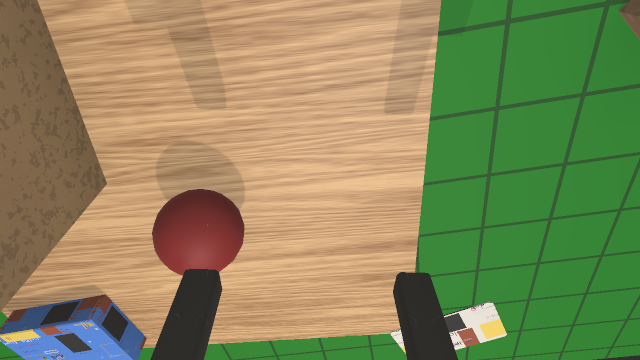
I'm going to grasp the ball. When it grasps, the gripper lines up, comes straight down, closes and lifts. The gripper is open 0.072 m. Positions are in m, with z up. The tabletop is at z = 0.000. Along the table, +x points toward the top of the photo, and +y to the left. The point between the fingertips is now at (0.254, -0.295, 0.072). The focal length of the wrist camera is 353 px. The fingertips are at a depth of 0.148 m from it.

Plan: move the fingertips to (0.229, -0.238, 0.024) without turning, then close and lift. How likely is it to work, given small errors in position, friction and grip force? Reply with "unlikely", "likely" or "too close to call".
likely

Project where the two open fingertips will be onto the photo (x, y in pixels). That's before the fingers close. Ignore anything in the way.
(146, 240) and (273, 242)

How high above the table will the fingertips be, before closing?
0.024 m

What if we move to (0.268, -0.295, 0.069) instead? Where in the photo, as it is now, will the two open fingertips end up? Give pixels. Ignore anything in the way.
(216, 247) and (395, 250)

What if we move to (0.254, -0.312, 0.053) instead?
(266, 244) and (421, 246)

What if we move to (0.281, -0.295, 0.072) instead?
(210, 230) and (402, 233)

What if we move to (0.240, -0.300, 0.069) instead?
(238, 292) and (397, 294)
